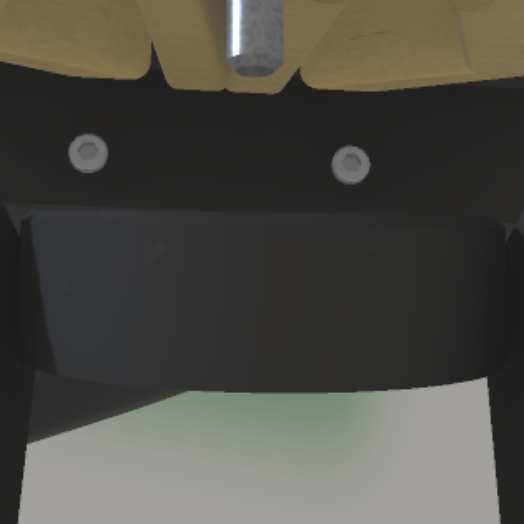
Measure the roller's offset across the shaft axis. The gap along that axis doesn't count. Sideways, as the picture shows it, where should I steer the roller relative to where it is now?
Further left
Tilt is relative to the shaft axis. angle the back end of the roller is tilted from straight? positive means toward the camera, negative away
-10°
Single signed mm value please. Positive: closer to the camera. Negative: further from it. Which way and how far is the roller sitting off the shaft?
1.1
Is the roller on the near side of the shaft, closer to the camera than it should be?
Yes
